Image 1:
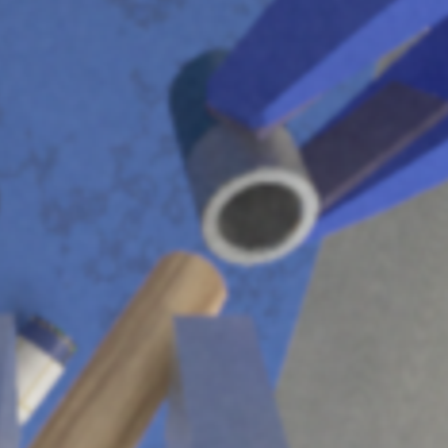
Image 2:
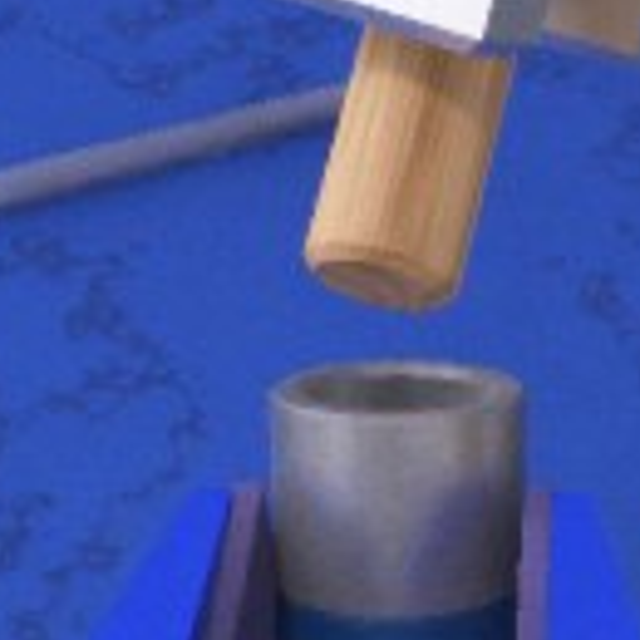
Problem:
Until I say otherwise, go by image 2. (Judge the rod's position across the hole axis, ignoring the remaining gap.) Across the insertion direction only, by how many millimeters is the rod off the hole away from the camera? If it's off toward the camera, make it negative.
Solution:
+14 mm
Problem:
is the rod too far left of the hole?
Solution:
yes
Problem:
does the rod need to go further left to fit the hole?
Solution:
no
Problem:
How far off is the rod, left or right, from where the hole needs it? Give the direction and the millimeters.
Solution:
2 mm left
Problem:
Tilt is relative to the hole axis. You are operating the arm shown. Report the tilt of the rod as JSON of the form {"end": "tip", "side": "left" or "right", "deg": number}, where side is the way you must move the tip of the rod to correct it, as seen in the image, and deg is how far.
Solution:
{"end": "tip", "side": "right", "deg": 14.6}
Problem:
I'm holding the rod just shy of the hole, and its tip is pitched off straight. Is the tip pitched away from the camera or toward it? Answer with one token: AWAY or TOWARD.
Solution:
TOWARD
